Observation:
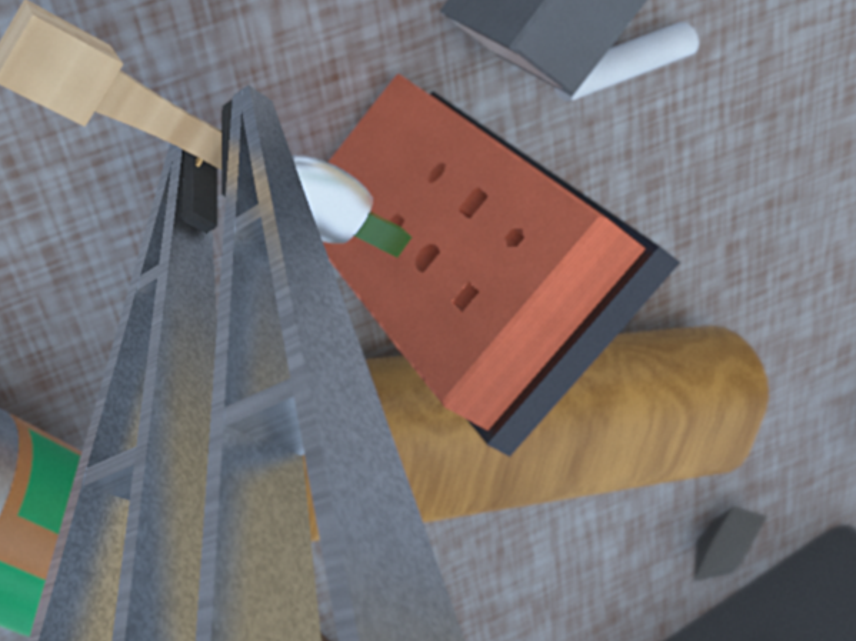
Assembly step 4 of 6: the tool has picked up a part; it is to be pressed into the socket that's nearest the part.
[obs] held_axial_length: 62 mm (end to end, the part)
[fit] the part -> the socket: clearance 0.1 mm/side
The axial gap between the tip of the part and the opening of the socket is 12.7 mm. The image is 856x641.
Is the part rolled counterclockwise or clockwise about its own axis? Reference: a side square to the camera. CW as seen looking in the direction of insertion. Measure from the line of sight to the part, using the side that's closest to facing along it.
Clockwise
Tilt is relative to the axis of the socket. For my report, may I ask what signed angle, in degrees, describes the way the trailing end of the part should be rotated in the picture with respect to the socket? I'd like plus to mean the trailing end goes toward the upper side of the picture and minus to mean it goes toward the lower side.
+4°
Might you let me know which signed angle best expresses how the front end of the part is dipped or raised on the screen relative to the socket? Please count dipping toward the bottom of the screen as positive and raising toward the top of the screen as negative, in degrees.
-4°
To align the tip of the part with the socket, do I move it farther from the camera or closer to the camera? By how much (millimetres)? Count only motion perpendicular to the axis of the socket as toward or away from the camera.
3.2 mm closer
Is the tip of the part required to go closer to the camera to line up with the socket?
Yes
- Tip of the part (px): [400, 243]
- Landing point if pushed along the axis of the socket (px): [457, 279]
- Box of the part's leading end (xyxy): [389, 228, 412, 258]
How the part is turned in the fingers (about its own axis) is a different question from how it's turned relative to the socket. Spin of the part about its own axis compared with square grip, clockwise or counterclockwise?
Counterclockwise
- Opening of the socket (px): [465, 296]
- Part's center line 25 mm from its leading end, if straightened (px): [274, 162]
